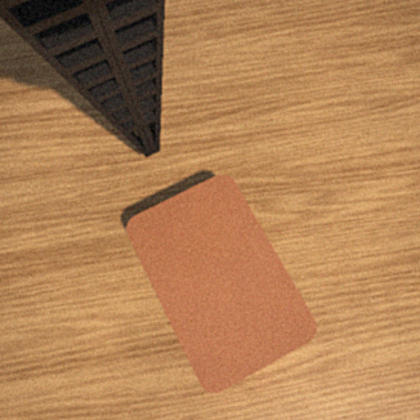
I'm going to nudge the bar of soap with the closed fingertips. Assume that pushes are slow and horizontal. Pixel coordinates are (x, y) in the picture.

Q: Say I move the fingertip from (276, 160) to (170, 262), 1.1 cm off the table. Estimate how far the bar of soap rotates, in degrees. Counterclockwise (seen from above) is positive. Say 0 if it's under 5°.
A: 44
